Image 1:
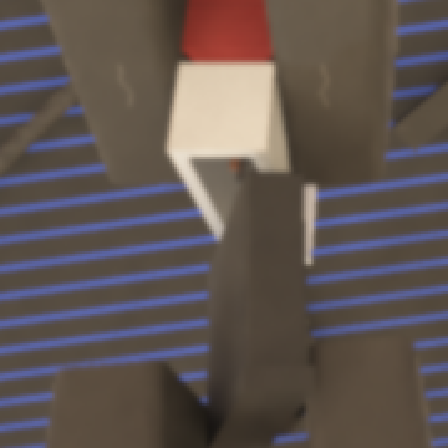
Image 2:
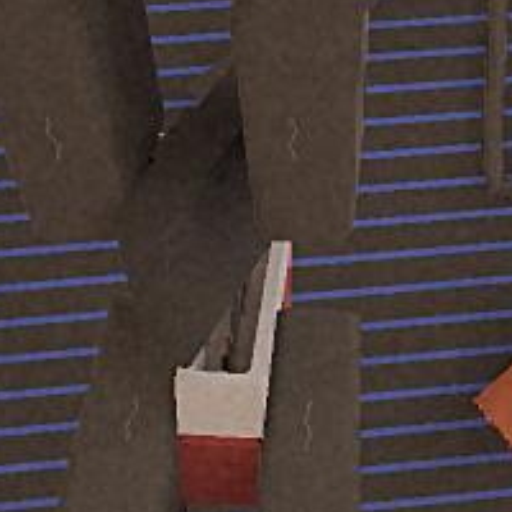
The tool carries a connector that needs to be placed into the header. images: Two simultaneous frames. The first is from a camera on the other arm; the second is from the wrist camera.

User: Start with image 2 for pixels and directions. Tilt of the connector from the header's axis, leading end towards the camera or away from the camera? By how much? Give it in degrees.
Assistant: 2.0° towards

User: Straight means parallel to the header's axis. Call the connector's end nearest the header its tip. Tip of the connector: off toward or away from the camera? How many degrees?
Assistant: Toward, 2.0°

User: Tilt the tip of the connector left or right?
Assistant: Left

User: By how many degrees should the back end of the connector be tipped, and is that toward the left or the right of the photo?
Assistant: 5.2°, toward the right.

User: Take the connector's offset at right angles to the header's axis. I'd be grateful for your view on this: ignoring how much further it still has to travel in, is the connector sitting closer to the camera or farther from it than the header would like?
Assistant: closer

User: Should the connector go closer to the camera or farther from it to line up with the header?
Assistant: Farther

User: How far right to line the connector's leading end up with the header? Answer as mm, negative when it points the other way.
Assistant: 2

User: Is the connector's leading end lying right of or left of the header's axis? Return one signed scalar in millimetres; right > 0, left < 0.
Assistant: -2

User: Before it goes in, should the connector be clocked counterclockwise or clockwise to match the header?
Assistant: counterclockwise

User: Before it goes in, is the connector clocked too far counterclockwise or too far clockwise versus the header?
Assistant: clockwise

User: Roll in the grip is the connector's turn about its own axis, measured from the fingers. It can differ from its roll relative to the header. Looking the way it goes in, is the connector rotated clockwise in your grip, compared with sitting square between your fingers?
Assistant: Yes
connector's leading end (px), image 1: [252, 223]
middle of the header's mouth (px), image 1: [246, 212]
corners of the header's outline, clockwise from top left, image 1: [186, 156], [252, 156], [295, 258], [240, 258]
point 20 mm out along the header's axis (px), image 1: [225, 407]
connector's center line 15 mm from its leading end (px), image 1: [253, 370]
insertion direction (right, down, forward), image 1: [0.00, -0.87, 0.49]
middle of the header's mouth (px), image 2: [238, 275]
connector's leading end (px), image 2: [225, 275]
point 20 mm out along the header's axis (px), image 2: [236, 146]
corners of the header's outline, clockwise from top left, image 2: [228, 189], [279, 192], [250, 374], [191, 370]
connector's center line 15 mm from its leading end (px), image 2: [209, 176]
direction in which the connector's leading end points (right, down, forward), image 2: [-0.01, 0.79, 0.61]
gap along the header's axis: 2 mm
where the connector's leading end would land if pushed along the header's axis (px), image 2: [225, 287]
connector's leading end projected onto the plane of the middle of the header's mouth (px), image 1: [254, 205]

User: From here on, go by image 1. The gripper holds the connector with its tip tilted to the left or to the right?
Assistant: The tip is tilted to the left.

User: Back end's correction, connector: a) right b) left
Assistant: b

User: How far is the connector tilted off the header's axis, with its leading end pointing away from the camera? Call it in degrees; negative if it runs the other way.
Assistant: 0.0
